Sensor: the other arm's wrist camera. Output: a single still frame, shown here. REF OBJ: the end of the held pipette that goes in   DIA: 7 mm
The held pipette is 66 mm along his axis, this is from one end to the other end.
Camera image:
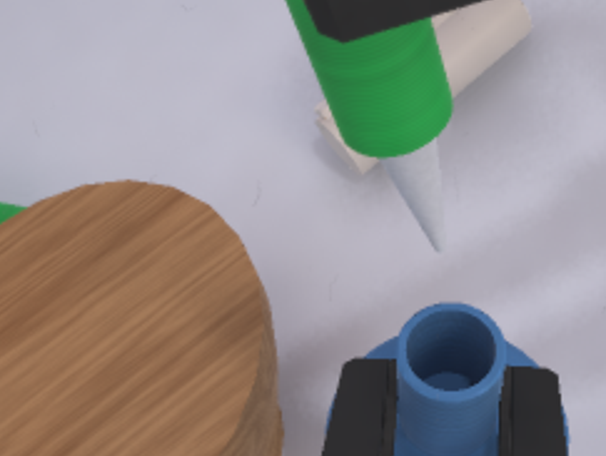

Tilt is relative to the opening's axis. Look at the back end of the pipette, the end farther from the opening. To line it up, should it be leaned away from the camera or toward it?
Toward it
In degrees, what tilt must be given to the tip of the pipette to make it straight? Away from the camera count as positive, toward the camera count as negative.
+7°
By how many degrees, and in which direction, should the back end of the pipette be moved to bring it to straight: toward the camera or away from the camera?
7°, toward the camera
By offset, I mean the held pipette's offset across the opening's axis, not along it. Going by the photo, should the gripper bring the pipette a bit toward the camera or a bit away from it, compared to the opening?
A bit toward the camera, 3.3 mm.
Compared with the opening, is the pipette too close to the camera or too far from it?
Too far
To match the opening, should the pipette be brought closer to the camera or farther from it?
Closer
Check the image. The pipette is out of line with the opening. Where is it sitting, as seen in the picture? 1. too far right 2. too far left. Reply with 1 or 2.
2
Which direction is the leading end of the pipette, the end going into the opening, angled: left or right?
right
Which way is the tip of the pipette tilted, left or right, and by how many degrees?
Right, 13 degrees
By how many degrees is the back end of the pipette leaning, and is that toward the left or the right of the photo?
13°, toward the left.
